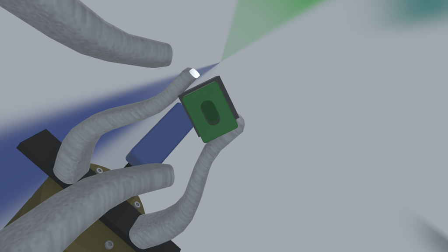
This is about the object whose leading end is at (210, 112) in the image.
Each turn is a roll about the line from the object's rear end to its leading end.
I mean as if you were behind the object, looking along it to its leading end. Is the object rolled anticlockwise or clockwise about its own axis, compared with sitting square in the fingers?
anticlockwise

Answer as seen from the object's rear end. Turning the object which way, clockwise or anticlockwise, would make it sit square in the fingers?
clockwise

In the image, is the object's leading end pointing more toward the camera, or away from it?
toward

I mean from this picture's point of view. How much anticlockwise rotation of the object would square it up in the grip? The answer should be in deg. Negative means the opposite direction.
19

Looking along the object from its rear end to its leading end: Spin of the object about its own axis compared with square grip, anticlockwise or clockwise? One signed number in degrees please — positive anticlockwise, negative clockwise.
19
